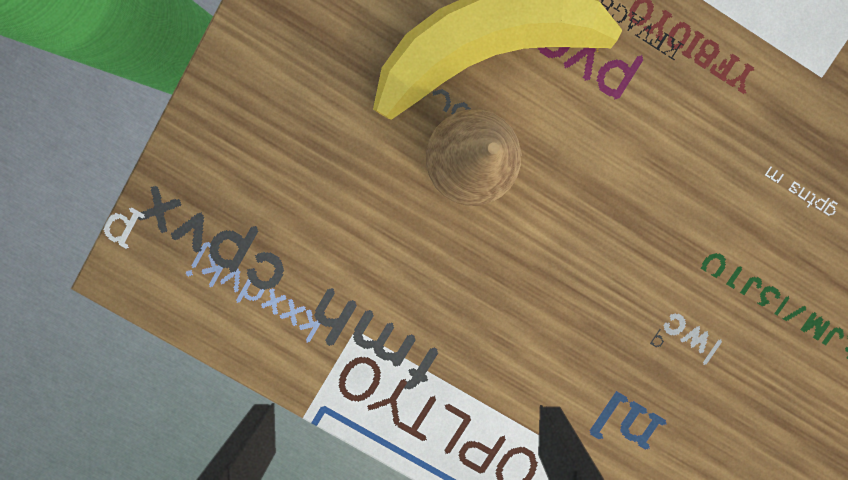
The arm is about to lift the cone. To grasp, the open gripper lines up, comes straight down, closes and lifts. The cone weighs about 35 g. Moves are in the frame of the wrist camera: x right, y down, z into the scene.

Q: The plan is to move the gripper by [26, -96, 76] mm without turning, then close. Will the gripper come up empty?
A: No.

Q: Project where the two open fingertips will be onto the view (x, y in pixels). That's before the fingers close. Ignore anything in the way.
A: [389, 134] and [557, 135]

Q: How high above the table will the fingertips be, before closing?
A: 53 mm
